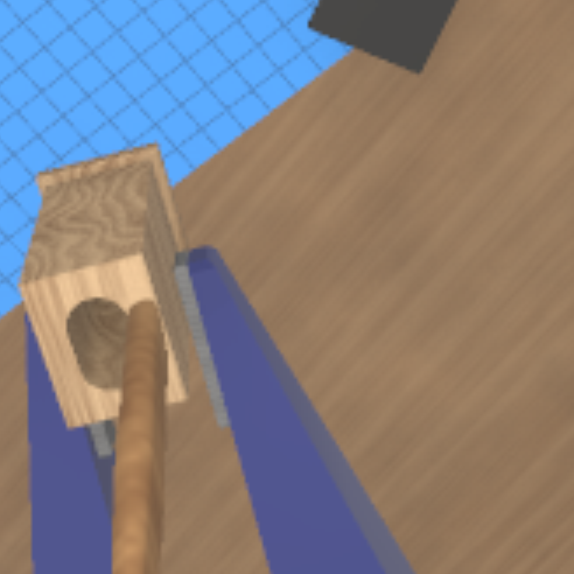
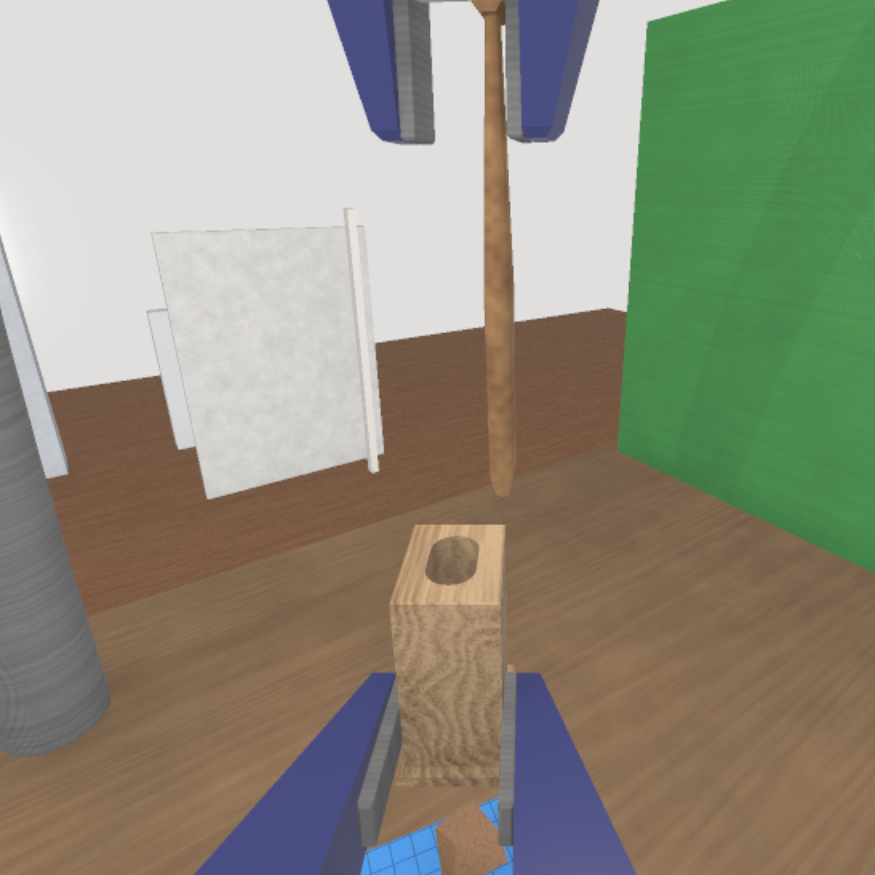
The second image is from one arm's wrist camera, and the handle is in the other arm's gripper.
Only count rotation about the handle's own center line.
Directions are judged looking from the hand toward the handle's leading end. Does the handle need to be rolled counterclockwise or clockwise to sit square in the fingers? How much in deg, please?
Clockwise, 8 deg

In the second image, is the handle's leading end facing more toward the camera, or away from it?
Away
